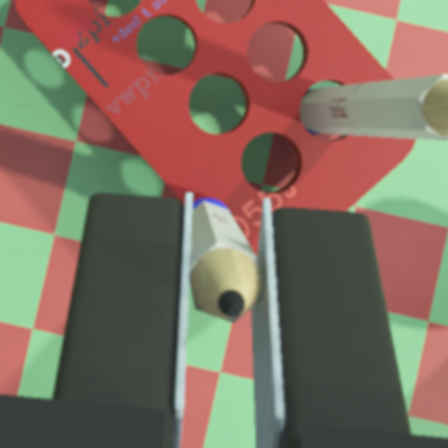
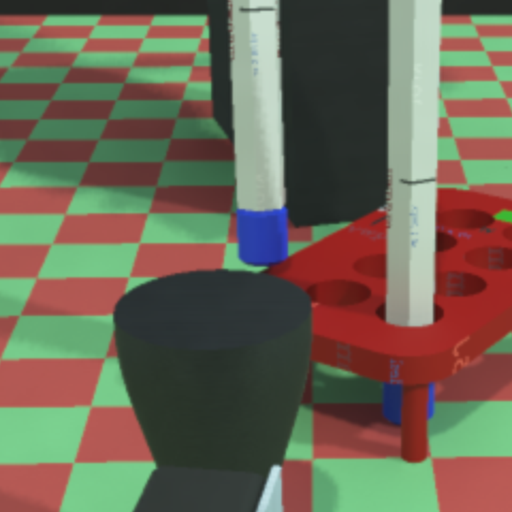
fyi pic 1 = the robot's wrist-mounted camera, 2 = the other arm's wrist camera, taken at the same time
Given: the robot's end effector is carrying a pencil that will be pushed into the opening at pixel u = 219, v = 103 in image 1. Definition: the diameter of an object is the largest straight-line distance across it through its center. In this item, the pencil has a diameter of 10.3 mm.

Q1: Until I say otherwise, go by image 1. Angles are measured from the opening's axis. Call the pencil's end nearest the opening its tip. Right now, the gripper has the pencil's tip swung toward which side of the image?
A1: Right

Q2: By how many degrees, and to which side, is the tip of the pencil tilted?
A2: 6.5° to the right

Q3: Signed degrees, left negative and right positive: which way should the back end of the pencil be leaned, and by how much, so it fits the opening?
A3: +6.5°

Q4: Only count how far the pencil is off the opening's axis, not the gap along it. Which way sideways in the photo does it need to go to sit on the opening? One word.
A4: right

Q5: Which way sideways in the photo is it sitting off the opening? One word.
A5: left

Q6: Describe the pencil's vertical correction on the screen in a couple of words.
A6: Move it up

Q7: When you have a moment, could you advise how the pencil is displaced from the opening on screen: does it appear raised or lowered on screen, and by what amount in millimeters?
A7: Lowered, 25 mm

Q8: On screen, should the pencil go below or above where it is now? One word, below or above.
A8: above
